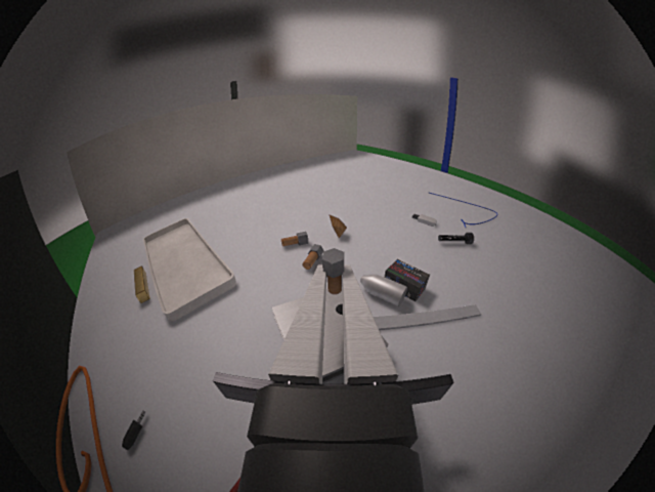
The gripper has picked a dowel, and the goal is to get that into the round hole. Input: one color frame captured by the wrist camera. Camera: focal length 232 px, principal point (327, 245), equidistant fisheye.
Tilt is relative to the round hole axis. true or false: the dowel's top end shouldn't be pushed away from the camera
false
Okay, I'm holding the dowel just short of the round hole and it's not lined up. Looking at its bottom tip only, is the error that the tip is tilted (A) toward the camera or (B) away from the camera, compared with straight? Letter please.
B
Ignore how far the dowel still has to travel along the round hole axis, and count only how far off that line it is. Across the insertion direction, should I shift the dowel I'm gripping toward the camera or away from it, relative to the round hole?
I should shift it away from the camera.
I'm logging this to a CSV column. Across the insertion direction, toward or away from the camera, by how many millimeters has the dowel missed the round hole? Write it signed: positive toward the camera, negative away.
4.3
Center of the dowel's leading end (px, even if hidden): (334, 289)
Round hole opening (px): (342, 309)
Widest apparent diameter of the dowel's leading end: 13 px
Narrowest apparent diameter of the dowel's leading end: 9 px
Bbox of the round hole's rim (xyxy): [335, 303, 350, 314]
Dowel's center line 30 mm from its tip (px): (333, 262)
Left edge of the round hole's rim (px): (335, 309)
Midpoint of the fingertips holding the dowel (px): (334, 269)
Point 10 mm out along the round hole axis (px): (343, 302)
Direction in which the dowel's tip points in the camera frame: [0.05, 0.78, 0.62]
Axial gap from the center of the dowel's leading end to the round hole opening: 29.5 mm
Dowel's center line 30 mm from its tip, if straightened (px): (335, 260)
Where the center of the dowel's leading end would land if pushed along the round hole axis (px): (334, 312)
